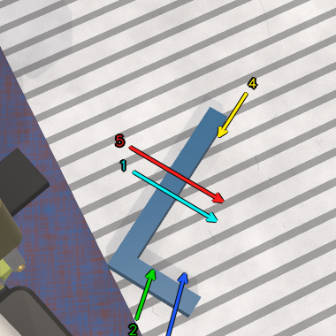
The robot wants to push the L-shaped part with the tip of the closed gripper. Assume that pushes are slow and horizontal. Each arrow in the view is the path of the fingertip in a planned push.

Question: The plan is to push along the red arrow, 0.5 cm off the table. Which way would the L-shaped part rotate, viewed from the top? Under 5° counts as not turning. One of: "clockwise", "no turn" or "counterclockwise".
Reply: clockwise
